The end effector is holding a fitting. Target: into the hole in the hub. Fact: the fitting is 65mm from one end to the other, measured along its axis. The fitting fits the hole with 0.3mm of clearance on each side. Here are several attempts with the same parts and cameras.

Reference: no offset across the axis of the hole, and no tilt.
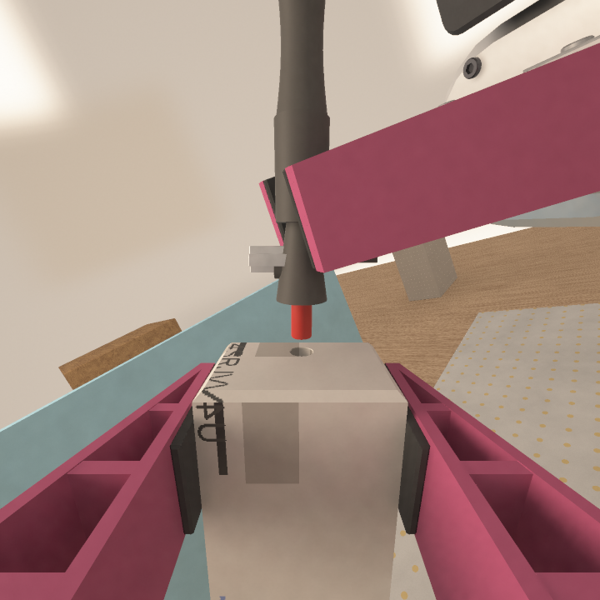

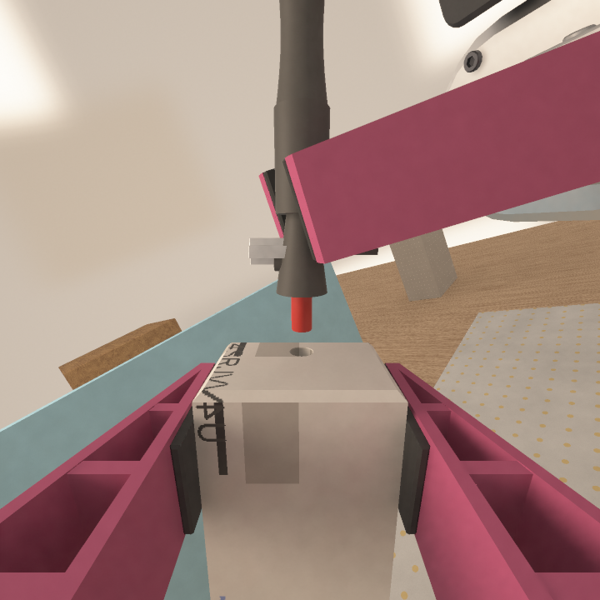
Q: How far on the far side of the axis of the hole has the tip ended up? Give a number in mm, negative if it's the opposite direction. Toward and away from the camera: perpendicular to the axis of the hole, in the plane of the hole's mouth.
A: +0.1
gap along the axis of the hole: 5.0 mm
